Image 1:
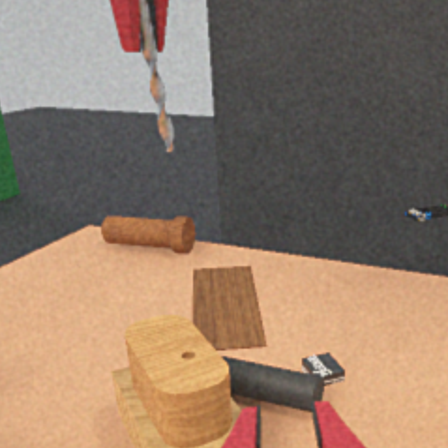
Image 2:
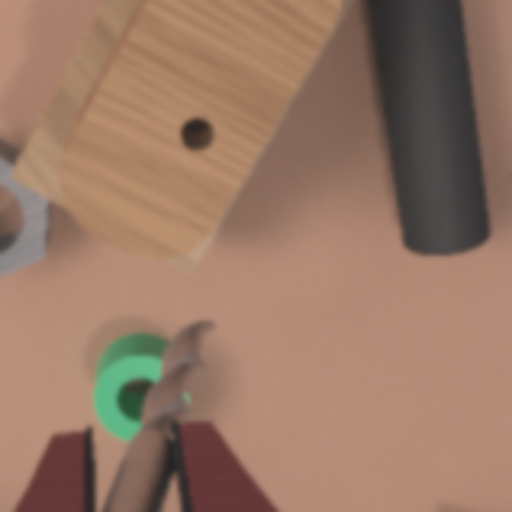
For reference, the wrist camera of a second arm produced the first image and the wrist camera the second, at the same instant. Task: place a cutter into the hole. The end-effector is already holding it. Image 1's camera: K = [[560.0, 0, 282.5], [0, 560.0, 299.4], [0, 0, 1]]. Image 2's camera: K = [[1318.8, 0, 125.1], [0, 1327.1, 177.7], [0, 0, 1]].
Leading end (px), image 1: [170, 149]
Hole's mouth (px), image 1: [188, 355]
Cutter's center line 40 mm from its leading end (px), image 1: [142, 18]
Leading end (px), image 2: [195, 330]
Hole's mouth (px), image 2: [197, 134]
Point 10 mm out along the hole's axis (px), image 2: [199, 147]
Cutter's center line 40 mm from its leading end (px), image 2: [137, 496]
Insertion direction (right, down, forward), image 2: [0.02, -0.25, 0.97]
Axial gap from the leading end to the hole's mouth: 84.5 mm
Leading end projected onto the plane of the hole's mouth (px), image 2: [182, 154]
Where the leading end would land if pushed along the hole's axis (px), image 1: [191, 360]
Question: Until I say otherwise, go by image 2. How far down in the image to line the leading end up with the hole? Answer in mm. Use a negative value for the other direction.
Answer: -3.6
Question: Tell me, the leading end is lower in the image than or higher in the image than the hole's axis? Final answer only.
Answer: Lower
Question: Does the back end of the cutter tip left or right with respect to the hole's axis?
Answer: Left
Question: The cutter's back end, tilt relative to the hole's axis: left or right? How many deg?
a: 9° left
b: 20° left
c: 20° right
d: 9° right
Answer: a
